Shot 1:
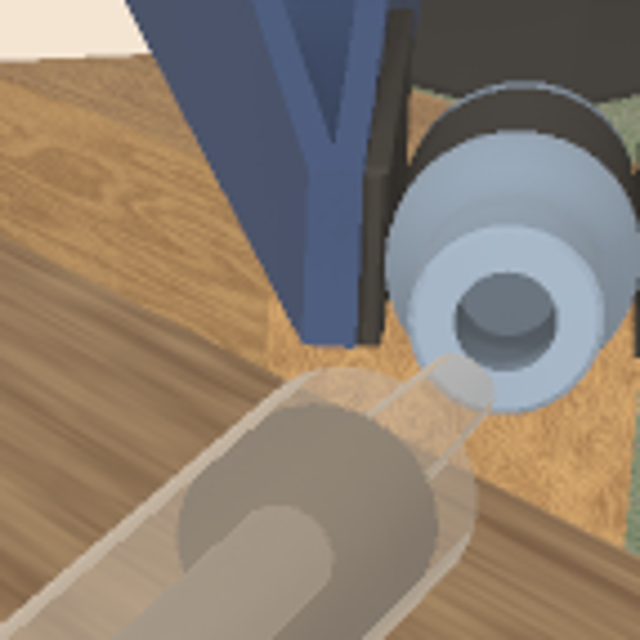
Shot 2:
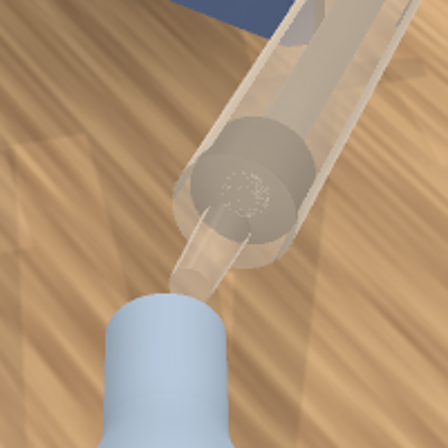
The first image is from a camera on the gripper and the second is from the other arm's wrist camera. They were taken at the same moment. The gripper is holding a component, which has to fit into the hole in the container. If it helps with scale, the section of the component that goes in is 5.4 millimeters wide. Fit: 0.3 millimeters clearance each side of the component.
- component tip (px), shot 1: (458, 390)
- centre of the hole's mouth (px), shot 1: (505, 322)
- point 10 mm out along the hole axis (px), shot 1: (502, 353)
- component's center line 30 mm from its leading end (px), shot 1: (243, 591)
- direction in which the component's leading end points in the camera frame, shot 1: [0.53, -0.41, 0.74]
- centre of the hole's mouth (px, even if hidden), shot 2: (165, 333)
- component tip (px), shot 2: (189, 287)
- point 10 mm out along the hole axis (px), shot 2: (165, 260)
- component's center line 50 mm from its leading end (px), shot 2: (321, 66)
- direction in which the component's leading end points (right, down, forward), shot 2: [-0.32, 0.56, -0.76]
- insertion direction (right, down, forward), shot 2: [0.00, 0.73, -0.68]
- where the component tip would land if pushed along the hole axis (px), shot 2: (190, 351)
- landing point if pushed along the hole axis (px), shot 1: (462, 361)
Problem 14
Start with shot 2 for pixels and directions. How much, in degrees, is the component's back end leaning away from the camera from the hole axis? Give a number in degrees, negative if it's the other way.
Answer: 11
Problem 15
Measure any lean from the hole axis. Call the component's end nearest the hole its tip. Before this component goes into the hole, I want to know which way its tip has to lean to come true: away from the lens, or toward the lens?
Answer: Away from the lens
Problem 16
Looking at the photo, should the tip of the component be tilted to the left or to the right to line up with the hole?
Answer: To the right.
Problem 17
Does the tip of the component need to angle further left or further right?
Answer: Further right
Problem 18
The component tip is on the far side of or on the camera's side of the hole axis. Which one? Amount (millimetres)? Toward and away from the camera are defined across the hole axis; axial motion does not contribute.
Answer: far side, 2.5 mm
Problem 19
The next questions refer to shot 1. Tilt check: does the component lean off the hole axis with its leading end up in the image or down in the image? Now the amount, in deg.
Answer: up, 10 deg
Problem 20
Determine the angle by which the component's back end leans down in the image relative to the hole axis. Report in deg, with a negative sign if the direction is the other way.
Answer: 10
